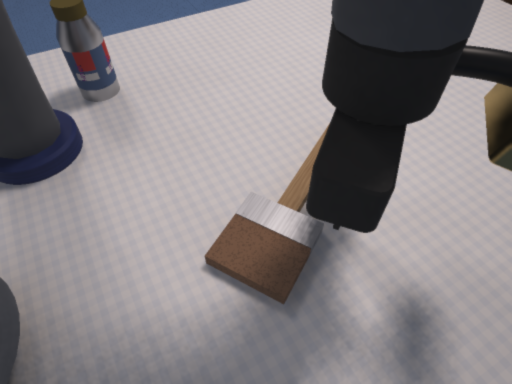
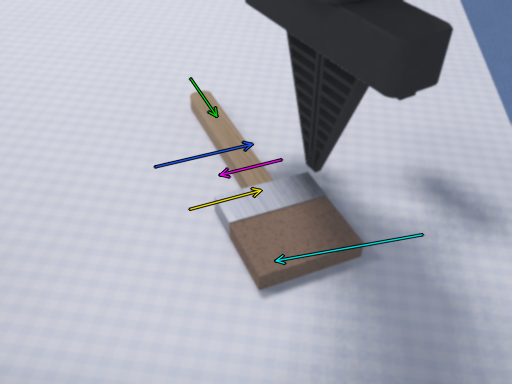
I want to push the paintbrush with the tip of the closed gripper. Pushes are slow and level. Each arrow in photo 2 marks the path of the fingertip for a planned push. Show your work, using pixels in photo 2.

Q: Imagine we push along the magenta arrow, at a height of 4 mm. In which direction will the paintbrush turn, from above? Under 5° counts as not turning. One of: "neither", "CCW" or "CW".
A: Center of mass: [262, 191]
Path: [281, 159] to [220, 174]
Looking along the push, its line passes 29 mm right of the center of mass.
Pushing on the right turns it counterclockwise.
Answer: CCW
